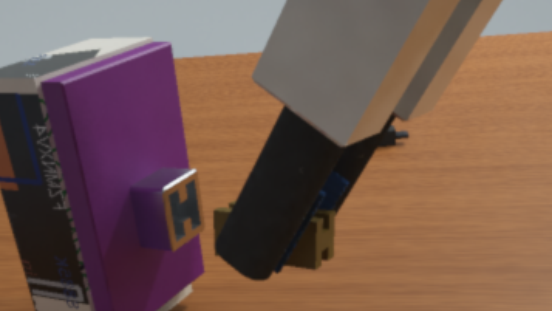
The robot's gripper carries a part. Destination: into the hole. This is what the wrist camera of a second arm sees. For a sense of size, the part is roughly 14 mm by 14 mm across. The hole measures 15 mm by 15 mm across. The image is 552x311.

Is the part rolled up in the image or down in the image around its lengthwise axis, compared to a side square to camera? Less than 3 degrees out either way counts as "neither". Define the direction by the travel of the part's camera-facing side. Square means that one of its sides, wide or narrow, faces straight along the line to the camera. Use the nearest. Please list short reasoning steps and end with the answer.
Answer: Across its tip, its midline runs from [224, 205] to [225, 249]
Square to the camera, that would run from [227, 204] to [222, 250]
So it's rolled about 17° down in the image
=> down
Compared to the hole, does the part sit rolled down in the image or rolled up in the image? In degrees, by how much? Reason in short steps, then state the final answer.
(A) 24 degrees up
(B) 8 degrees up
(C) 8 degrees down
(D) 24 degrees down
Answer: Across its tip, its midline runs from [224, 205] to [225, 249]
Matched to the hole, that would run from [222, 205] to [227, 248]
So it's rolled about 8° up in the image
=> B
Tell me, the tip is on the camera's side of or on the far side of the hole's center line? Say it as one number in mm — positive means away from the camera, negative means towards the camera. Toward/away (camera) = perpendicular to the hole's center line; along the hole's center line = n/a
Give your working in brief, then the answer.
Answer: Tip at [225, 227], hole at [185, 210]
Gap along the axis ≈ 13.6 mm
Pushed straight in, it lands at [188, 223]
Its miss has a component of 3.8 px away from the camera
Scale that way ≈ 1.73 px/mm
Offset = 3.8 / 1.73 = 2.2 mm
=> +2.2
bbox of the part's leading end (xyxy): [213, 200, 236, 255]
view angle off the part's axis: 62 degrees
